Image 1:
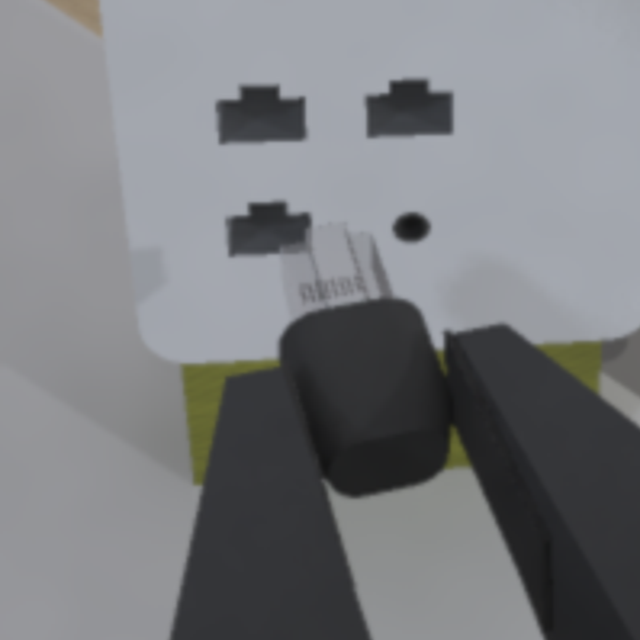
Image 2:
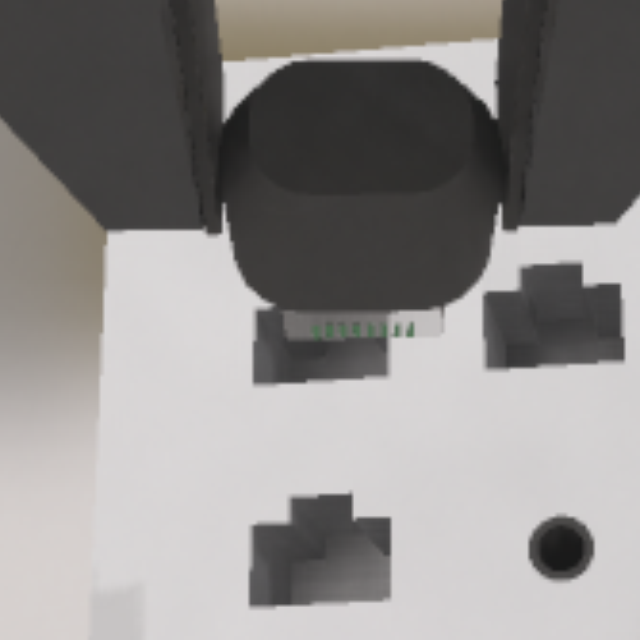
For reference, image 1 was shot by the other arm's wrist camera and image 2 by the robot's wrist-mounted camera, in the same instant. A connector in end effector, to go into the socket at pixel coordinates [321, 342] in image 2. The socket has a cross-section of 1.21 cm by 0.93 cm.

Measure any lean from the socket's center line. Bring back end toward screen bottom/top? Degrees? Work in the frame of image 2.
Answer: Toward screen top, 3°
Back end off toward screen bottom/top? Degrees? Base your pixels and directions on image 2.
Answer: Toward screen bottom, 3°
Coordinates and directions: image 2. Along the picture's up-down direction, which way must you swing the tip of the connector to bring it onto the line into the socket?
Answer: Downward
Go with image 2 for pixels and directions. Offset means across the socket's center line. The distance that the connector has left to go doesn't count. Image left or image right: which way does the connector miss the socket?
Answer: Image right
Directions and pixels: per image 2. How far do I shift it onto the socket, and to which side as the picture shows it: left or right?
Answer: 8.8 mm to the left
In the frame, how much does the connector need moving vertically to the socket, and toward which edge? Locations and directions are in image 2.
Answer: 4.8 mm, toward the top edge
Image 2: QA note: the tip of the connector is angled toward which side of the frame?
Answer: Left
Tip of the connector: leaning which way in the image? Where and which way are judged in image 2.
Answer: Left
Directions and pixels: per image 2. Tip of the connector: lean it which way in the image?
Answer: Right
